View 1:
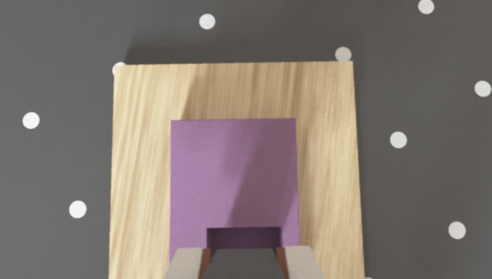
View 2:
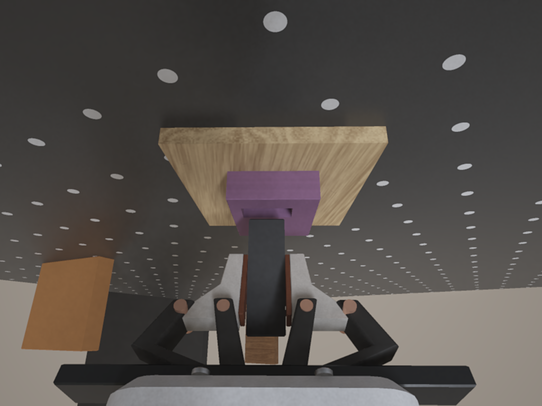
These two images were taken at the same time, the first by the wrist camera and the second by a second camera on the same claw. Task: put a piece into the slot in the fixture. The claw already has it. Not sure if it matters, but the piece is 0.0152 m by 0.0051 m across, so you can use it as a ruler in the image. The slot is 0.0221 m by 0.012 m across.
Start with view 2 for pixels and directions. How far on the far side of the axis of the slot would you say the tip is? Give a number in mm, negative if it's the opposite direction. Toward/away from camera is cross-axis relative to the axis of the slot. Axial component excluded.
-2.1

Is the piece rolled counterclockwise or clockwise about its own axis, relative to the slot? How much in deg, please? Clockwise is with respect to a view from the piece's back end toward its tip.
0°

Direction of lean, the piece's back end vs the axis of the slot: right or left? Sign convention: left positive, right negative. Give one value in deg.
0
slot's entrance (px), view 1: (244, 248)
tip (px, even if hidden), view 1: (244, 258)
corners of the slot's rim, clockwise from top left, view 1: (206, 227), (282, 226), (283, 269), (206, 270)
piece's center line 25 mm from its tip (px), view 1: (243, 275)
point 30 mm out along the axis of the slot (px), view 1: (243, 266)
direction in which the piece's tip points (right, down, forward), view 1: [0.00, 0.13, 0.99]
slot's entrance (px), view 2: (267, 213)
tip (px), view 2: (266, 220)
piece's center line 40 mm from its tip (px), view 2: (266, 317)
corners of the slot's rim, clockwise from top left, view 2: (240, 208), (292, 208), (291, 217), (243, 217)
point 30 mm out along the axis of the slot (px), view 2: (266, 281)
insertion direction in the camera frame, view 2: [0.00, -0.93, 0.36]
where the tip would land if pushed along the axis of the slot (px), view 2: (266, 211)
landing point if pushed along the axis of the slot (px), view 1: (244, 255)
